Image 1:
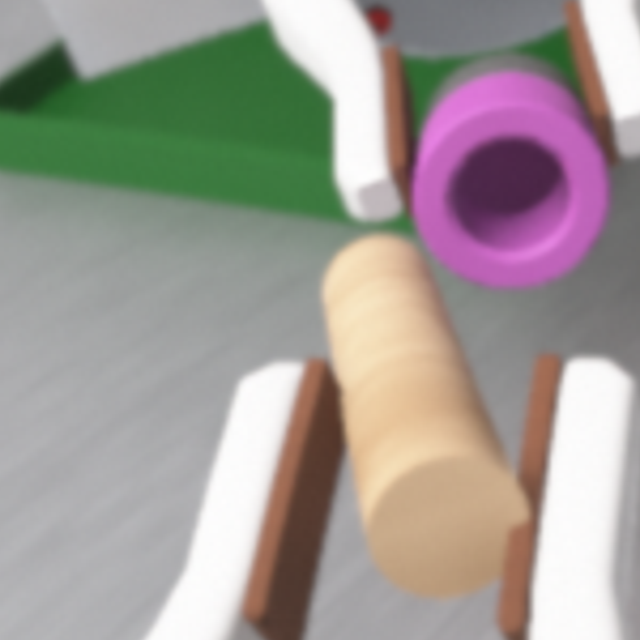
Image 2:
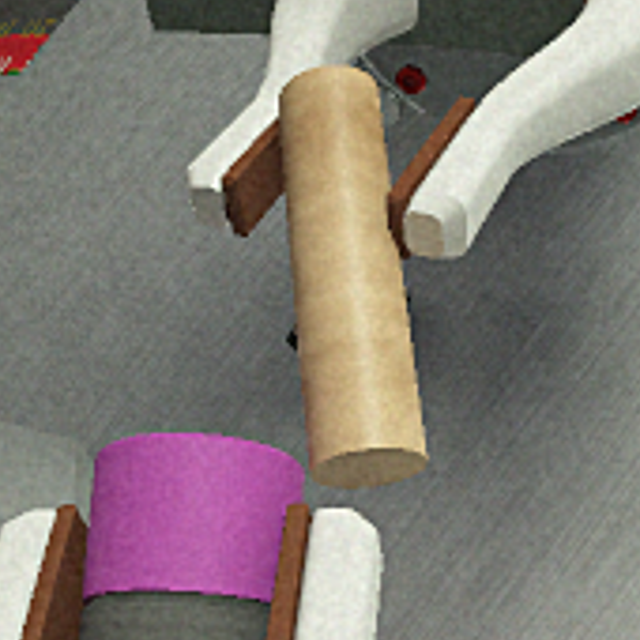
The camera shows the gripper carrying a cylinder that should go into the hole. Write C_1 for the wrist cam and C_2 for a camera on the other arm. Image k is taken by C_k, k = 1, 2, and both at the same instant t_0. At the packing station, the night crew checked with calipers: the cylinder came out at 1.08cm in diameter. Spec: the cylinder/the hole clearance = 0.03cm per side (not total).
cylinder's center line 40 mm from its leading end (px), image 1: [440, 503]
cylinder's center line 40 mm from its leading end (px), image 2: [330, 120]
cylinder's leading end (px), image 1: [379, 290]
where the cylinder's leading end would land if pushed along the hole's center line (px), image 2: [368, 479]
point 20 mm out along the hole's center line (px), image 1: [519, 276]
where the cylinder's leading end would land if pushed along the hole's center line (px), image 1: [380, 286]
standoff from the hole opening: 1 mm
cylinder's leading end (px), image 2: [368, 469]
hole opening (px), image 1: [511, 198]
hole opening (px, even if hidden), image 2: [199, 464]
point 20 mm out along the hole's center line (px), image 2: [220, 263]

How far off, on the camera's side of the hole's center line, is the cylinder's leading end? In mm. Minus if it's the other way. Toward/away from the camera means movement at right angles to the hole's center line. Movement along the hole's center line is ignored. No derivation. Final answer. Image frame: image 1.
-9

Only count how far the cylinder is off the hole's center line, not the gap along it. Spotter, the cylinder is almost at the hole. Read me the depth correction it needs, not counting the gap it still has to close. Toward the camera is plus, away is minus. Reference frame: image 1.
+9 mm

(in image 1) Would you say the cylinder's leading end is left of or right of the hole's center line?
left

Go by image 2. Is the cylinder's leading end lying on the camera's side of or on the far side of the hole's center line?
far side
